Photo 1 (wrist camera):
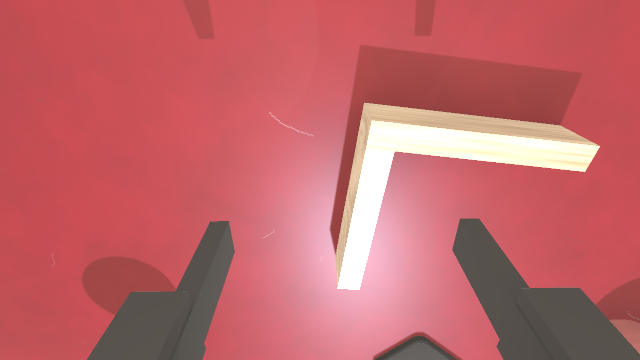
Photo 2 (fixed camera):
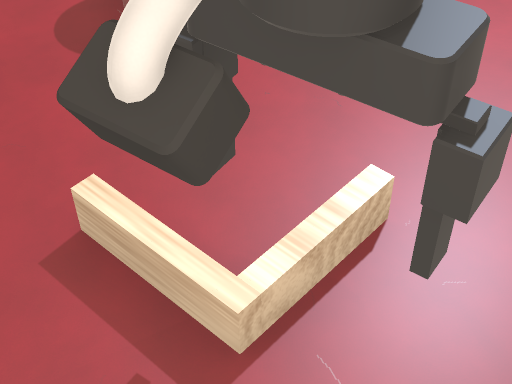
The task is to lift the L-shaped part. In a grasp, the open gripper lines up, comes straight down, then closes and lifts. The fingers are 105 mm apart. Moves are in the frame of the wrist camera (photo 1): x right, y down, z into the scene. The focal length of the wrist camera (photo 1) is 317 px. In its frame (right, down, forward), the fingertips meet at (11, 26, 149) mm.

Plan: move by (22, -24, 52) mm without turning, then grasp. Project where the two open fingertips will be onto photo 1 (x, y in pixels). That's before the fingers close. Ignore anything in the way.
(289, 184) and (455, 182)

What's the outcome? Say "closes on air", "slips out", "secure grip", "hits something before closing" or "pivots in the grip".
secure grip
